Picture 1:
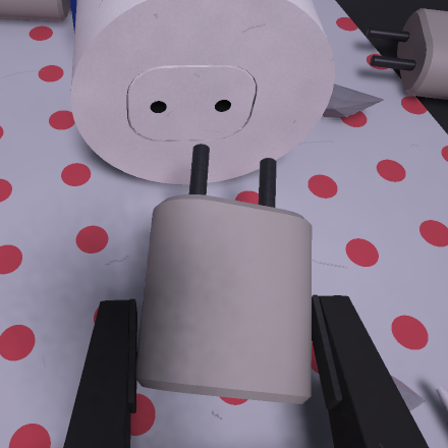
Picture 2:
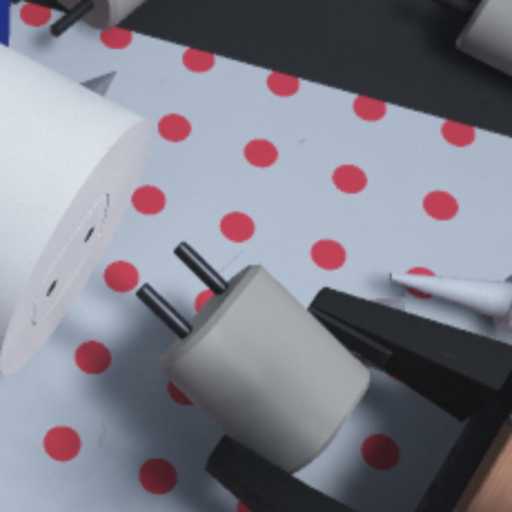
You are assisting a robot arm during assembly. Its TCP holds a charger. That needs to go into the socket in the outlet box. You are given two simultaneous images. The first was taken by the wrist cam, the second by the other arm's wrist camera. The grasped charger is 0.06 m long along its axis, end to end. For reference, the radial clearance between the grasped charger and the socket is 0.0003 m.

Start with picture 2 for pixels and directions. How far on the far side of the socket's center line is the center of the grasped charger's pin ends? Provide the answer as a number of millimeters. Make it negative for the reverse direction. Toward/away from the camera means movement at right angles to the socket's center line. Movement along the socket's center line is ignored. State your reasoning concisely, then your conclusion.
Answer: Picture 2: tip at (159, 266), socket at (70, 260)
Picture 1: tip at (235, 153), socket at (190, 106)
Let g be the gap along the axis, d the offset away from picture 2's camera, and s the offset downward in picture 2
s ≈ -9.9 mm
In picture 2 it looks 20.8 mm out along the axis: 0.98 g + 0.19 d = 20.8
In picture 1 it looks 13.8 mm out along the axis: 0.7 g + 0.68 d + 0.21 s = 13.8
Solving: g = 20.9 mm, d = 1.9 mm
=> 1.9
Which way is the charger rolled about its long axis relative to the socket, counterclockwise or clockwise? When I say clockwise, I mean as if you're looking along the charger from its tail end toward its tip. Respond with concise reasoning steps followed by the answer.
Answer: Across its tip, its midline runs from (136, 292) to (181, 241)
Matched to the socket, that would run from (131, 296) to (186, 237)
So it's rolled about 13° clockwise
=> clockwise
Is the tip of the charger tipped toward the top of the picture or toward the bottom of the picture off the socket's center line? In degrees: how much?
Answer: up, 15 deg
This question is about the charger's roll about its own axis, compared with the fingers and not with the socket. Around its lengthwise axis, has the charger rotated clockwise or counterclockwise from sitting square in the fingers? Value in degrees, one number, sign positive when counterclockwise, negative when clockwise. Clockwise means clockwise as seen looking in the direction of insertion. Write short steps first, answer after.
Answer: Across its tip, its midline runs from (136, 292) to (181, 241)
Square in the fingers, that would run from (131, 296) to (187, 237)
So it's rolled about 15° clockwise
=> -15
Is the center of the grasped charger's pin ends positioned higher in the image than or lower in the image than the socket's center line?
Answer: higher
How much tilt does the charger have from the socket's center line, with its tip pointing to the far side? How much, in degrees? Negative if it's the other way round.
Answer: -11
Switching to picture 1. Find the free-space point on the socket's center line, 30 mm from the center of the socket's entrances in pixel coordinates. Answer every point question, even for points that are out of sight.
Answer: (201, 188)
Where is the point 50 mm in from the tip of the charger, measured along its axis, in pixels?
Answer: (224, 348)
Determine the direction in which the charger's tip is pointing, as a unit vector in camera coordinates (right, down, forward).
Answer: [0.10, -0.95, 0.31]
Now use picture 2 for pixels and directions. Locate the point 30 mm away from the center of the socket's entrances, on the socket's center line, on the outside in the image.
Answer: (170, 316)
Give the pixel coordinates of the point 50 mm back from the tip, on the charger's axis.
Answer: (295, 400)
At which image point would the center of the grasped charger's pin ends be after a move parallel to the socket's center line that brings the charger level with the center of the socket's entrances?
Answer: (90, 228)
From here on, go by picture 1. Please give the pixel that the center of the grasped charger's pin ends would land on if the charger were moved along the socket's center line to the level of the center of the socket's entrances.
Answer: (225, 98)
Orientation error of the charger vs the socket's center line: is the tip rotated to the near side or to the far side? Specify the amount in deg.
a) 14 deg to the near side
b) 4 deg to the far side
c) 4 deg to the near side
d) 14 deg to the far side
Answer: a
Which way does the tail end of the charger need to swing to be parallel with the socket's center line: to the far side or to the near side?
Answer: near side
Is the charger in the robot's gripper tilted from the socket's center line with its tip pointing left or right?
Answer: right
